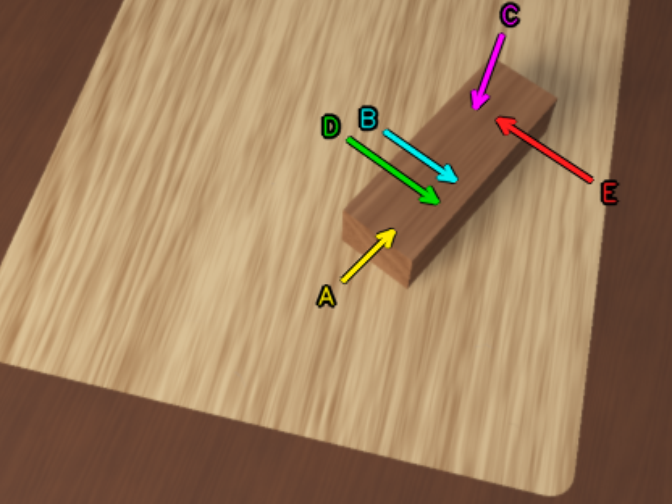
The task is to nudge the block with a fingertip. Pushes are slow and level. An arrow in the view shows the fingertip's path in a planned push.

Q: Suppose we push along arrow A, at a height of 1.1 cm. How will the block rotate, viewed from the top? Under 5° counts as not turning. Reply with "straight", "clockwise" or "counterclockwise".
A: straight
